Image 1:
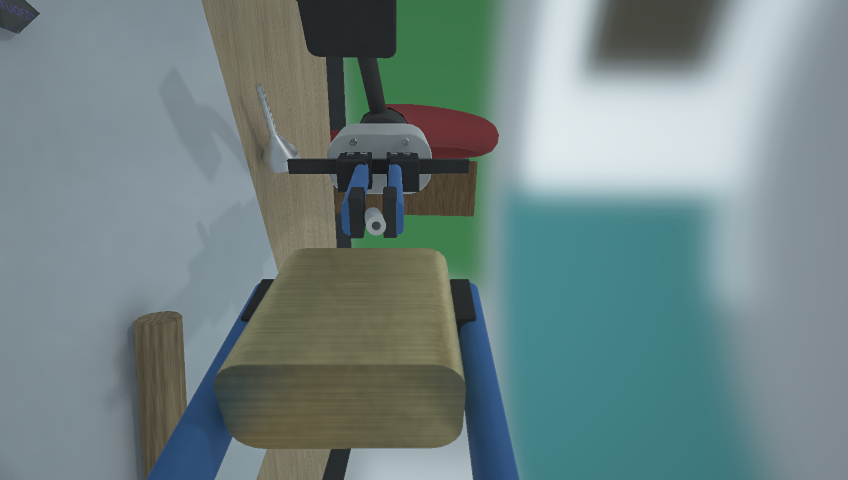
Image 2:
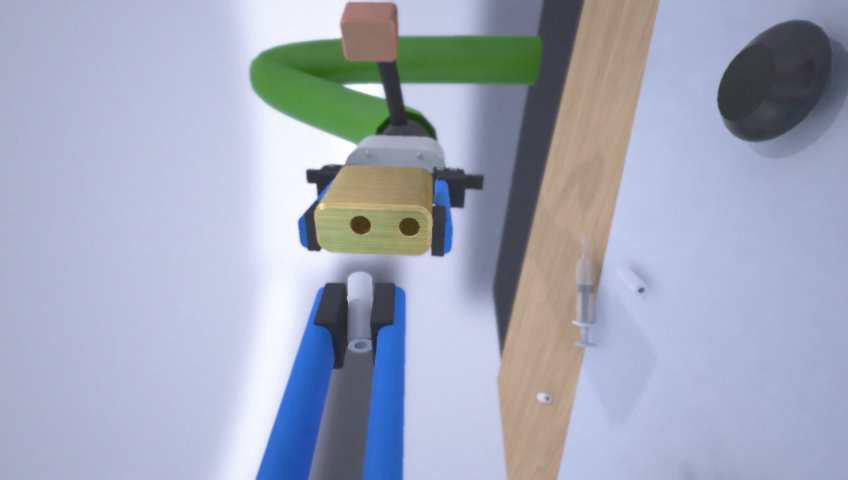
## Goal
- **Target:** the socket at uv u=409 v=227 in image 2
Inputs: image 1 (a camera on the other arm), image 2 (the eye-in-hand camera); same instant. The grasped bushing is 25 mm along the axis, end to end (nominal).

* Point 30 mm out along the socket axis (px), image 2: (404, 267)
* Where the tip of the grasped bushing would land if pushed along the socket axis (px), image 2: (374, 228)
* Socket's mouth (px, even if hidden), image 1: (319, 272)
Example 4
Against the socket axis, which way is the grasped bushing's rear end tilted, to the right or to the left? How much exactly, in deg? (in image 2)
12° right
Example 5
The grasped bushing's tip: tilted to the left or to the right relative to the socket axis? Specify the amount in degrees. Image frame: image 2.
12° left
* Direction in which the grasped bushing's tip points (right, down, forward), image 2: [-0.12, -0.68, 0.73]
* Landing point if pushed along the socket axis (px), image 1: (365, 274)
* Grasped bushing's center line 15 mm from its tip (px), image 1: (374, 219)
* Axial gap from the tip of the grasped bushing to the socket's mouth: 36.7 mm
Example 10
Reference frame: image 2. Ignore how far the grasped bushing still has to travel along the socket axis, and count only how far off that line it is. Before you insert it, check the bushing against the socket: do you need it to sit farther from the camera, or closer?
Closer
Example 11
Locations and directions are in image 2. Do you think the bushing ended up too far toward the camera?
No
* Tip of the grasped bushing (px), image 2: (359, 279)
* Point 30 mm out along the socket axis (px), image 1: (337, 231)
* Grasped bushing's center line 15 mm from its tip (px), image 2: (360, 316)
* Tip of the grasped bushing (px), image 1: (376, 225)
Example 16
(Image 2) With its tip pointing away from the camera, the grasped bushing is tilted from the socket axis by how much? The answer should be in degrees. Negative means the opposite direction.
-12
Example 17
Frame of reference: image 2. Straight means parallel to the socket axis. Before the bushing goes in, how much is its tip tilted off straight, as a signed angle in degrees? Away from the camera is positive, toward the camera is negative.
-12°
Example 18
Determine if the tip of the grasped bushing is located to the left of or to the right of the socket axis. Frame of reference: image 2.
Left
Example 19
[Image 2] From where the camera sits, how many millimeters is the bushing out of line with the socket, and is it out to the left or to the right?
14.2 mm, to the left
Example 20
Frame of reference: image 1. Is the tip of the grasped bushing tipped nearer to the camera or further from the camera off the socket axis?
Nearer
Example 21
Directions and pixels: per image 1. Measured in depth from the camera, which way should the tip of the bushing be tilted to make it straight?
Away from the camera
